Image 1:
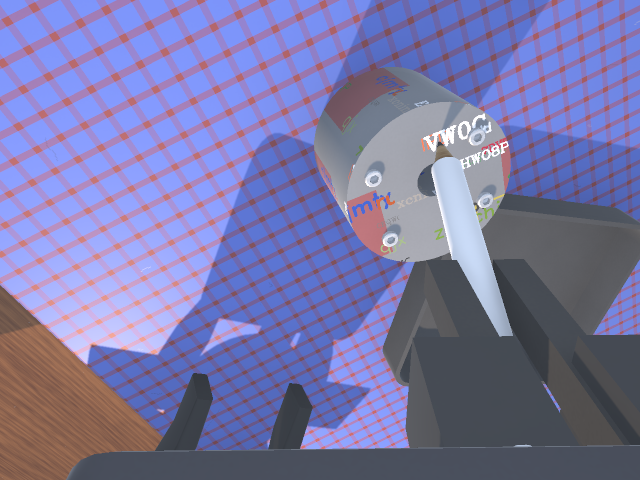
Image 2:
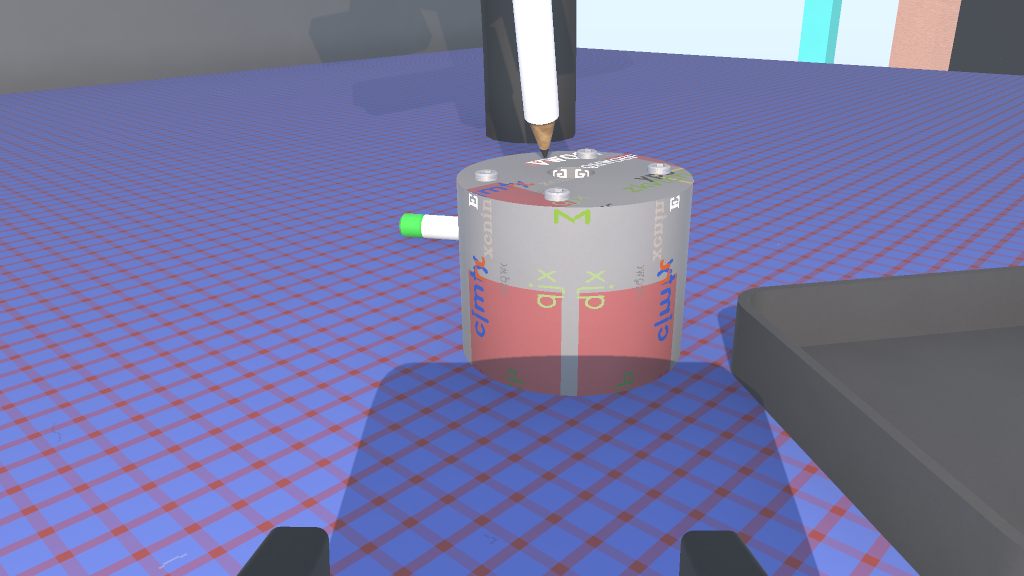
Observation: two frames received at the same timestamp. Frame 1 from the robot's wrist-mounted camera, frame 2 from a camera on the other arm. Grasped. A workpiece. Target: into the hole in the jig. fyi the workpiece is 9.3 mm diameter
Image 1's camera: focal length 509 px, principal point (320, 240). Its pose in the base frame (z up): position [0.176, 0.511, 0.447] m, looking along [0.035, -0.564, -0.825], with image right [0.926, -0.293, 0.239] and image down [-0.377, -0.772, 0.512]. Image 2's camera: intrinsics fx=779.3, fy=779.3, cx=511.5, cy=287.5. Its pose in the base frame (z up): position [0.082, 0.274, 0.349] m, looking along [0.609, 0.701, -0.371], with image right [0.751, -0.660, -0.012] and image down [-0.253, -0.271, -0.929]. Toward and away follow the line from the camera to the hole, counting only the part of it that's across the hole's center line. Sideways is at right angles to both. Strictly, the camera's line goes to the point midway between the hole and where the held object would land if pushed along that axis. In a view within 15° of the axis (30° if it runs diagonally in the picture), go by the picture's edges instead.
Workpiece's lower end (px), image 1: (439, 142)
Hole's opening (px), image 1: (434, 179)
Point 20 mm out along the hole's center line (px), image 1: (461, 206)
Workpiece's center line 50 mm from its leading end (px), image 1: (470, 260)
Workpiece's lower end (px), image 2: (545, 157)
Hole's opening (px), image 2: (571, 172)
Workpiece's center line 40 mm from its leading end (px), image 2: (533, 18)
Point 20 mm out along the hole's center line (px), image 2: (572, 94)
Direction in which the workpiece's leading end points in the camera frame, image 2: [0.10, 0.74, 0.67]
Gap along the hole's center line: 1.3 mm
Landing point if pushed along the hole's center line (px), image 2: (545, 161)
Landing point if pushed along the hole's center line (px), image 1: (437, 141)
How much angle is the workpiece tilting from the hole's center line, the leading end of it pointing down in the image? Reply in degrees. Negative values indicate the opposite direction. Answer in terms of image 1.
-20.9
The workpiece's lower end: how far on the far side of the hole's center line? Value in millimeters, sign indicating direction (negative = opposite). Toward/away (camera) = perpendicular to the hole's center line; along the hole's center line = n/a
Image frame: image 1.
-9.9
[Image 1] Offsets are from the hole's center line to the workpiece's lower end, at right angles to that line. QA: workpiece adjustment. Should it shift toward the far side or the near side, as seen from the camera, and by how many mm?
Far side, 9.9 mm
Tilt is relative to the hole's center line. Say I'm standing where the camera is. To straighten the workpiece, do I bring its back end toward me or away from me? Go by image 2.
Away
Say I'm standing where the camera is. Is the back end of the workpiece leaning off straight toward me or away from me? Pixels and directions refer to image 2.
Toward
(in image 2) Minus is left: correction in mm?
7.0 mm
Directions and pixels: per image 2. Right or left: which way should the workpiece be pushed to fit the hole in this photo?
It should be pushed to the right.
